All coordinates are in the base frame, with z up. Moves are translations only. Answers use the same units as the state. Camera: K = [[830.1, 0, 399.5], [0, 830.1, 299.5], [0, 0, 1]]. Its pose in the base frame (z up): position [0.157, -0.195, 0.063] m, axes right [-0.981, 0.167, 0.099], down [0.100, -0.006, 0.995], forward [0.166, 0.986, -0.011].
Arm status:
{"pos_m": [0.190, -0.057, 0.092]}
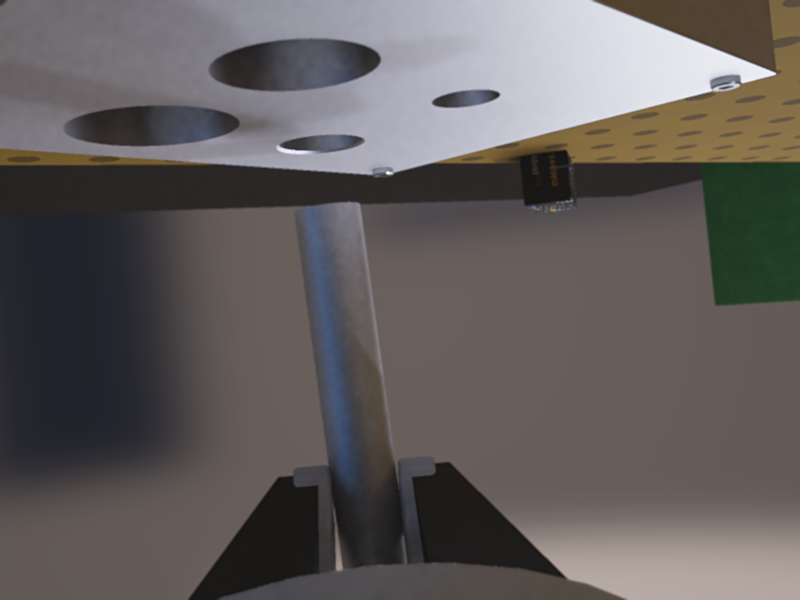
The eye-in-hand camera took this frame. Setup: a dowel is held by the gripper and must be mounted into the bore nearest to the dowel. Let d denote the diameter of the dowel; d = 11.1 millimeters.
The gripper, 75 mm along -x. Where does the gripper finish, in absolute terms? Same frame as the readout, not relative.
[0.115, -0.057, 0.092]
